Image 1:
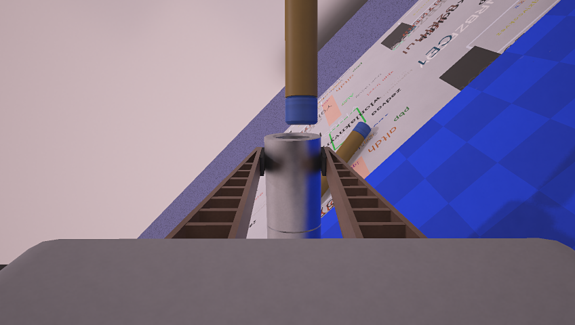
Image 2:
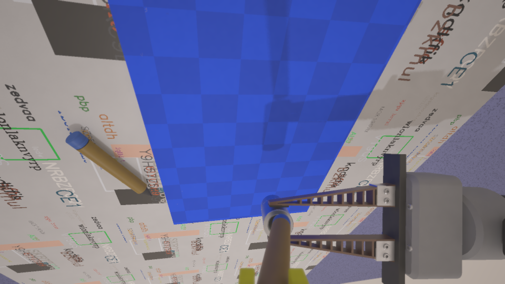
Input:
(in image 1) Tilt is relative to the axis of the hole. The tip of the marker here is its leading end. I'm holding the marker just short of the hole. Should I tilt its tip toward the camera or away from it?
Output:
Away from the camera.
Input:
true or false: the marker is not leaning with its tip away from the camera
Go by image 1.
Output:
true
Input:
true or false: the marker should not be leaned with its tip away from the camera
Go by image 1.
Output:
false
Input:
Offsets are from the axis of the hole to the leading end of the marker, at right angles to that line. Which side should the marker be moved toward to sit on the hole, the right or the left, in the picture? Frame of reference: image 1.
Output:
left
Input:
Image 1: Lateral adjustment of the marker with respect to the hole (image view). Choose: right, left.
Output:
Left
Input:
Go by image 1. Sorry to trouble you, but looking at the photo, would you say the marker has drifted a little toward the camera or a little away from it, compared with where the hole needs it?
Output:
toward
